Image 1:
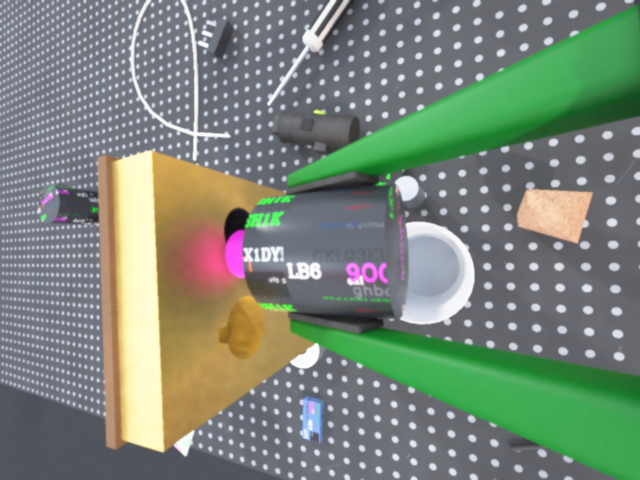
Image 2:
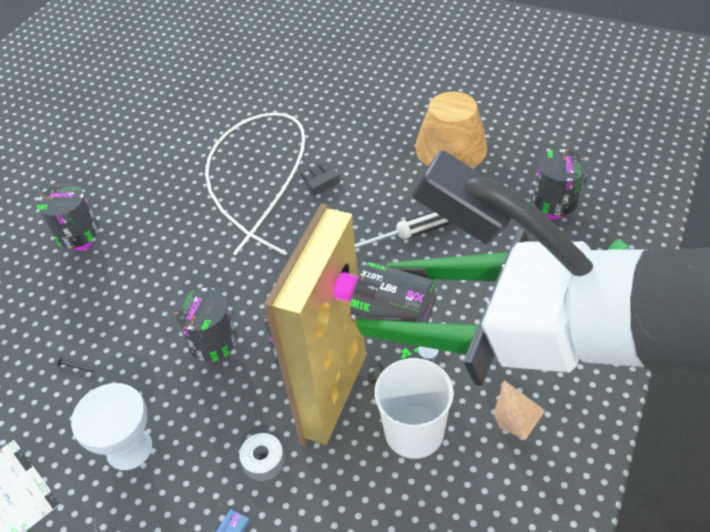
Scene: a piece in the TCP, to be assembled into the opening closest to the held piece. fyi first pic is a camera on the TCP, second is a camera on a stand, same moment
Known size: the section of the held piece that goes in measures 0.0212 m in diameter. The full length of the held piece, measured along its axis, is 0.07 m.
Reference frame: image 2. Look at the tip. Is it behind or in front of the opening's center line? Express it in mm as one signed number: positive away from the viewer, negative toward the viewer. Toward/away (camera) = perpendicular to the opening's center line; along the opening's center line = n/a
-7.6
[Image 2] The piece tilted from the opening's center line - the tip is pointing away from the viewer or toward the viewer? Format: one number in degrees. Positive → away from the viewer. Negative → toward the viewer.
1.5
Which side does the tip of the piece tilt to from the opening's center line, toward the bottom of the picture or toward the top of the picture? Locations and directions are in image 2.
up
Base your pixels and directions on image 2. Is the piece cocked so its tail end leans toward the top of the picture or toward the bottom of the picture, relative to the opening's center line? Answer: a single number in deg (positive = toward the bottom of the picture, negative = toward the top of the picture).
2.0
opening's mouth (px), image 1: [241, 233]
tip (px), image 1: [240, 253]
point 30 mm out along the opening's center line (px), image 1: [299, 227]
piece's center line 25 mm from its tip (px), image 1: [288, 252]
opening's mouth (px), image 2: [343, 278]
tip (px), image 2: [339, 285]
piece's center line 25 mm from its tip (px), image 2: [369, 294]
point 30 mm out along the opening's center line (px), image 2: [380, 287]
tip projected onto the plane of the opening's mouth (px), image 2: [338, 285]
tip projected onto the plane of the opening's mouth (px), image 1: [239, 254]
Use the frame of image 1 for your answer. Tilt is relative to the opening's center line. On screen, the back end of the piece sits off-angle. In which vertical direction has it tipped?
Down
